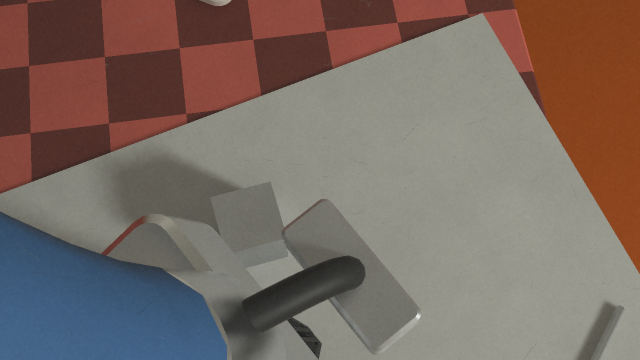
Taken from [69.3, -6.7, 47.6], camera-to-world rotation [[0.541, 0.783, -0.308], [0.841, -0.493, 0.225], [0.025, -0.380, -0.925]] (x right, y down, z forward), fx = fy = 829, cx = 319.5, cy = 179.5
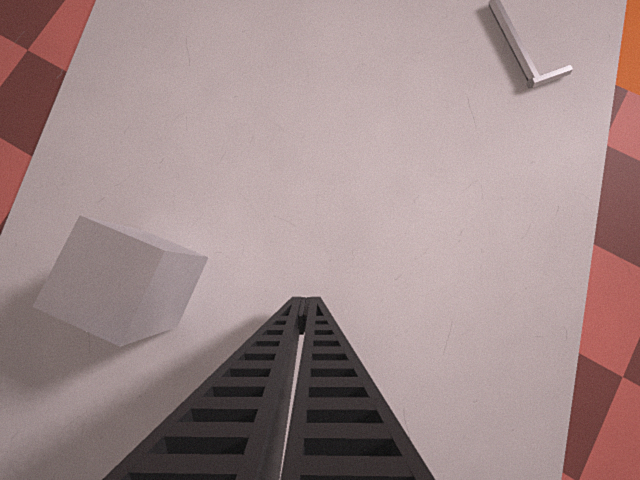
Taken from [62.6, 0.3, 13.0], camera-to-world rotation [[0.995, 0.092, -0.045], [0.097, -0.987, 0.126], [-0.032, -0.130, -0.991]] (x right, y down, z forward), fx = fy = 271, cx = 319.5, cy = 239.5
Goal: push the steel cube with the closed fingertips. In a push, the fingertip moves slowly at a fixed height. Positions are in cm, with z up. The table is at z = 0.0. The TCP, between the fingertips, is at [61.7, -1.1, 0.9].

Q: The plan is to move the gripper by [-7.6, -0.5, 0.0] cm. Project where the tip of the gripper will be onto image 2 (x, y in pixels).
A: [137, 299]

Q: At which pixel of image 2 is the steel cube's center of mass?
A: [134, 278]

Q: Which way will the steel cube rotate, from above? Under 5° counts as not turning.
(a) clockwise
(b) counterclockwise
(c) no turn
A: a
